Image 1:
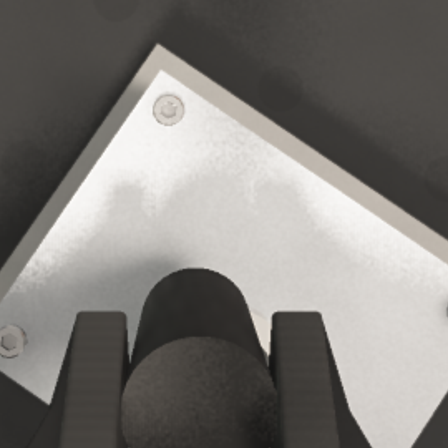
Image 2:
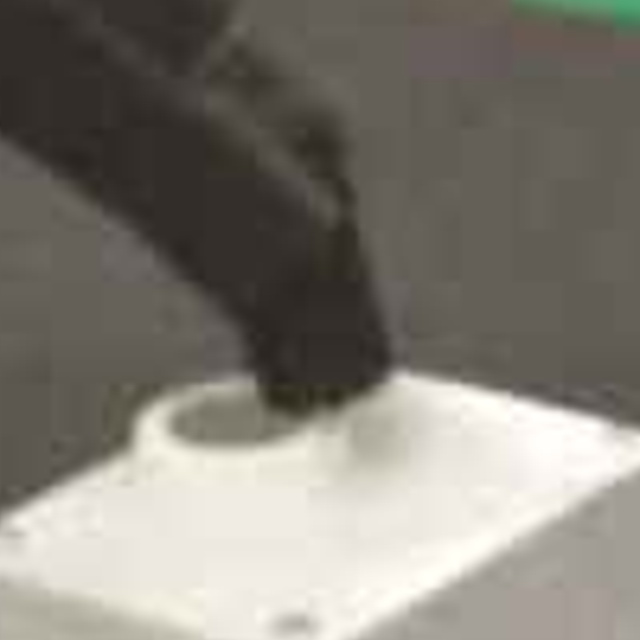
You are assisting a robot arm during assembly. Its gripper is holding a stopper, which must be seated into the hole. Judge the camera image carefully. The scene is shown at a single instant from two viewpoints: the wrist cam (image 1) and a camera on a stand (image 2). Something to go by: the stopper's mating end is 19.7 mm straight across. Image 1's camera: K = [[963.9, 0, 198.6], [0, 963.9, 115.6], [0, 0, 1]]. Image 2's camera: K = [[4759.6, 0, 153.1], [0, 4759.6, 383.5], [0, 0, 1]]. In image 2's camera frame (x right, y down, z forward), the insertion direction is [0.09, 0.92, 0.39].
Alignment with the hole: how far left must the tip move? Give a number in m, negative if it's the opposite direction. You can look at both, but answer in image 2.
0.0121

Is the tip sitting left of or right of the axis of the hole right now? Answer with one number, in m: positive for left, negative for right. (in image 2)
-0.0121

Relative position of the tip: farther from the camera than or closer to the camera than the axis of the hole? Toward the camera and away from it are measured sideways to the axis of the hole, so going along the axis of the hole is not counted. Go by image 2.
Farther

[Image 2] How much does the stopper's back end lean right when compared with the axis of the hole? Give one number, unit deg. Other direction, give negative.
-11

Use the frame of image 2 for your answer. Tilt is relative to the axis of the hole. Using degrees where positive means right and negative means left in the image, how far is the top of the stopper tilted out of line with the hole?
-11°

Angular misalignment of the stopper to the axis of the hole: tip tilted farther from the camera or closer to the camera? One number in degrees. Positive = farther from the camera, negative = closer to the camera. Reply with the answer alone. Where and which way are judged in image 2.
-1
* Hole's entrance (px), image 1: (219, 386)
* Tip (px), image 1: (195, 320)
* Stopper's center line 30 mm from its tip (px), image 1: (198, 391)
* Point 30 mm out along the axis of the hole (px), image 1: (225, 430)
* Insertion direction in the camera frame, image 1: [-0.01, 0.07, 1.00]
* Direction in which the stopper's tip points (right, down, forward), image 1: [-0.02, -0.12, 0.99]
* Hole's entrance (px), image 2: (240, 421)
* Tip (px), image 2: (328, 384)
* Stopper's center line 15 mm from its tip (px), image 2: (298, 282)
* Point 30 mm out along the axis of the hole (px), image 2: (221, 209)
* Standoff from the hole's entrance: 0.0031 m
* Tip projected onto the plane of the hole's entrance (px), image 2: (330, 406)
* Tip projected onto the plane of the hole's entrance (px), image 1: (195, 318)
